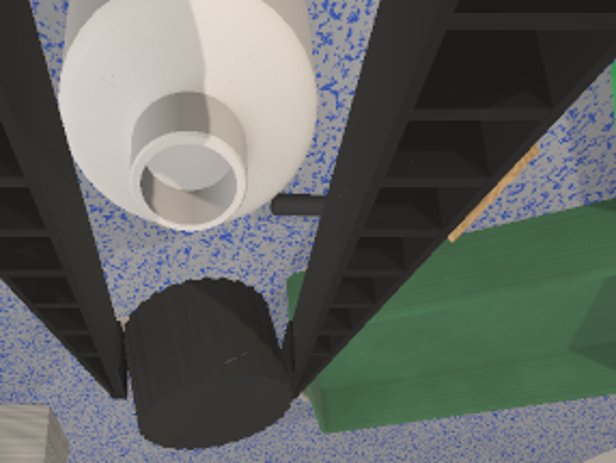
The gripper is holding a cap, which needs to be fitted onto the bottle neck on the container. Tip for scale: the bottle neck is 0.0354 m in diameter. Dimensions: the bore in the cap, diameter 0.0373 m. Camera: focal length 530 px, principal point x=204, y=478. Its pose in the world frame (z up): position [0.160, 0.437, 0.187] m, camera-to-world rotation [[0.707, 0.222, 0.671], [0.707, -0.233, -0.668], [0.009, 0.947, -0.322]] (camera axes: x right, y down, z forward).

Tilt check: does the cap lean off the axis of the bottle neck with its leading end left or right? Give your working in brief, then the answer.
Leading end at x=196, y=328
20 mm back along its center line: x=210, y=390
If it were straight, that would be at x=196, y=391
The difference has a component of 13.6 px right
At about 3.67 px/mm, that's 13.6 / 3.67 = 3.7 mm
Its rear end leans asin(3.7 / 20) = 11° that way, so its leading end points left
Answer: left

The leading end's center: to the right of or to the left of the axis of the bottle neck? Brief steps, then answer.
Leading end at x=196, y=328, bottle neck at x=188, y=188
Gap along the axis ≈ 45.3 mm
Pushed straight on, it lands at x=195, y=204
Its miss has a component of 7.1 px right
Scale that way ≈ 3.27 px/mm
Offset = 7.1 / 3.27 = 2.2 mm
Answer: right

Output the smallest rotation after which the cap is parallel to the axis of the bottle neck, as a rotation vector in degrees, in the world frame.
[8, -7, 0]

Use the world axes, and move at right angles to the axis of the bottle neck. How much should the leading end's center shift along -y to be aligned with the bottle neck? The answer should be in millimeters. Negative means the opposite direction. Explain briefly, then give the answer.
Move right ≈ -2.2 mm, along [0.72, 0.69, 0.00]
Move to the far side ≈ -6.2 mm, along [0.69, -0.72, 0.00]
y: -2.2 × 0.69 + -6.2 × -0.72 = 2.9 mm
Answer: -2.9

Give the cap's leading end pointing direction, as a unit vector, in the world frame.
[-0.12, -0.14, -0.98]

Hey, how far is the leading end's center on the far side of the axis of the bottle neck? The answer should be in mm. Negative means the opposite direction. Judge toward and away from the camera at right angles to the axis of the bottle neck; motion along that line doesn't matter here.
6.2

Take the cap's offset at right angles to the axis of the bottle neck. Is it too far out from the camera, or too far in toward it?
Too far out from the camera, 6.2 mm.

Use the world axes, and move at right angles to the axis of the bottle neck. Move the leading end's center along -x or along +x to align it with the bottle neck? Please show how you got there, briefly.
Move right ≈ -2.2 mm, along [0.72, 0.69, 0.00]
Move to the far side ≈ -6.2 mm, along [0.69, -0.72, 0.00]
x: -2.2 × 0.72 + -6.2 × 0.69 = -5.9 mm
Answer: -x

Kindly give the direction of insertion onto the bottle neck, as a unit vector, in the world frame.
[0.00, 0.00, -1.00]

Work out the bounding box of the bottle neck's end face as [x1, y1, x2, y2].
[131, 135, 245, 230]

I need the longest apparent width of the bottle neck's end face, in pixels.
113

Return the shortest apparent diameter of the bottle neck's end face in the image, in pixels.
95

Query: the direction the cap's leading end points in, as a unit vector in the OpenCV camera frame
[-0.19, -0.93, 0.32]

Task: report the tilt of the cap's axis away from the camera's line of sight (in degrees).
56
